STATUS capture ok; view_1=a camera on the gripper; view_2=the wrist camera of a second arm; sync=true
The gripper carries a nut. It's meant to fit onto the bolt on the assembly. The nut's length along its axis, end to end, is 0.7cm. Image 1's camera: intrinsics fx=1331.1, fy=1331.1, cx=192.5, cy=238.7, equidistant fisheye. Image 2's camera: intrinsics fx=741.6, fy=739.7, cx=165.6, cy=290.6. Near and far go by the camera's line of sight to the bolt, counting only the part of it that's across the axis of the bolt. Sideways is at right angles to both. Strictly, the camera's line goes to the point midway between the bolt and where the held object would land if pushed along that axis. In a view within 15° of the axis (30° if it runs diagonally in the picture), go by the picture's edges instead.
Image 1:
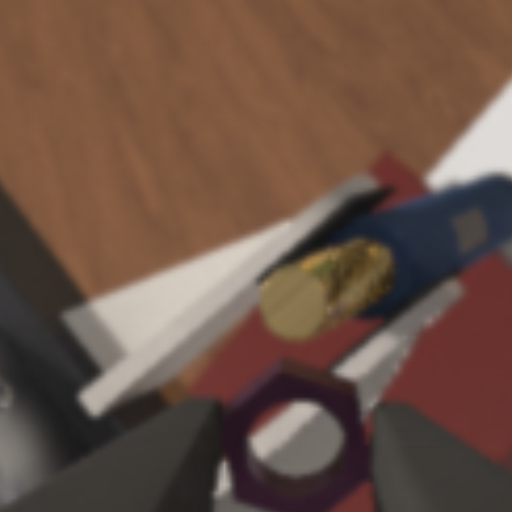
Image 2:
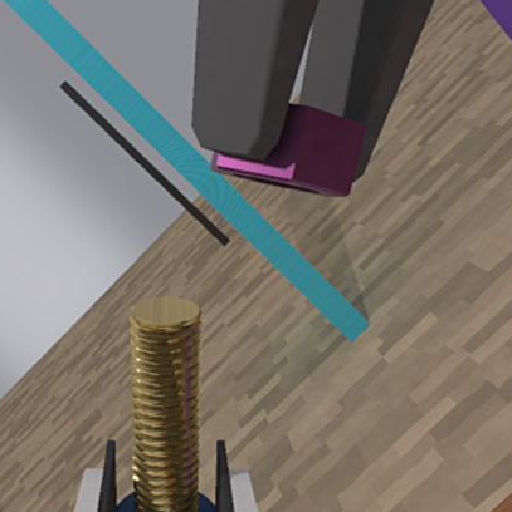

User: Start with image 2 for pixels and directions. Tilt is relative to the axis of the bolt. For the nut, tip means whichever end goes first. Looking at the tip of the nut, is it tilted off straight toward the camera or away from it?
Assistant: Toward
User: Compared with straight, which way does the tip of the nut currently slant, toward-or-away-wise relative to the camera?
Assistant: Toward the camera
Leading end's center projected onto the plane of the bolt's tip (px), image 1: [342, 397]
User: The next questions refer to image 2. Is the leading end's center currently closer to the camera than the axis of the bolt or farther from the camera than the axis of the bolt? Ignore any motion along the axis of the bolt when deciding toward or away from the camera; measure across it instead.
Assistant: Closer
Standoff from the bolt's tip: 14 mm
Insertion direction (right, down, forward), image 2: [0.00, 0.93, 0.37]
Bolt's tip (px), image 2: [166, 309]
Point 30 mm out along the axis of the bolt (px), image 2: [166, 12]
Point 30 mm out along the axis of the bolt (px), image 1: [172, 360]
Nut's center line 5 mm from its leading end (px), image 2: [287, 133]
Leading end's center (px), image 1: [296, 430]
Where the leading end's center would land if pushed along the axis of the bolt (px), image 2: [268, 317]
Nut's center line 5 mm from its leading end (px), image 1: [296, 444]
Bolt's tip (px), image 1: [292, 304]
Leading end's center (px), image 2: [275, 183]
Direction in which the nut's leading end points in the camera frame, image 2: [-0.21, 0.97, 0.12]
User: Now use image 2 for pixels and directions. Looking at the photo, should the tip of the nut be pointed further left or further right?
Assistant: It should be pointed further right.
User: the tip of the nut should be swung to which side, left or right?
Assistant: right
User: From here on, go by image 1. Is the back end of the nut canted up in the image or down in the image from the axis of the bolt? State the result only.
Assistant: Down
